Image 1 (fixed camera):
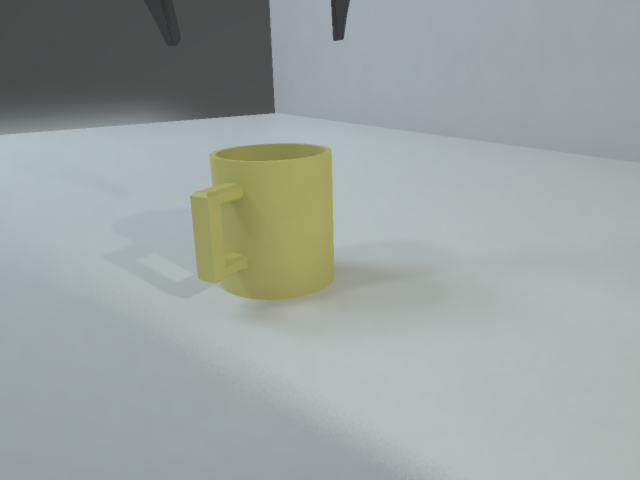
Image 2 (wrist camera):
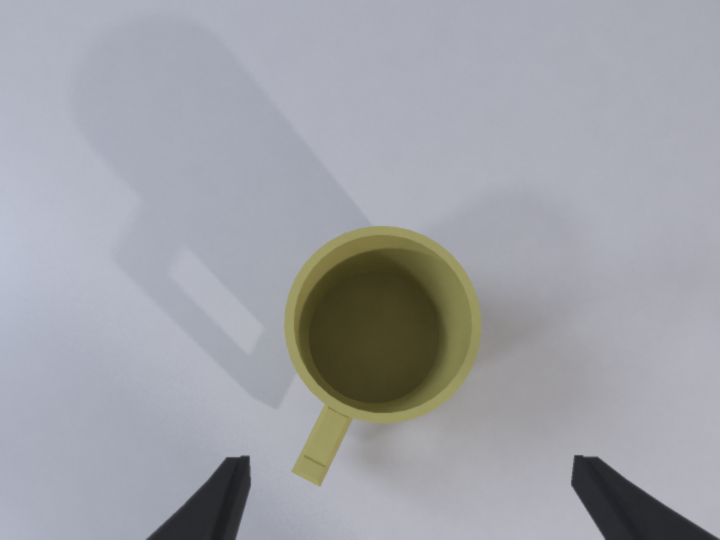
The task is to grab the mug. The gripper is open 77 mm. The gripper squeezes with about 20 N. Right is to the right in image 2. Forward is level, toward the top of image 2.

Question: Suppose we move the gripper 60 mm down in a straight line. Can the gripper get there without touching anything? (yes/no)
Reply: yes
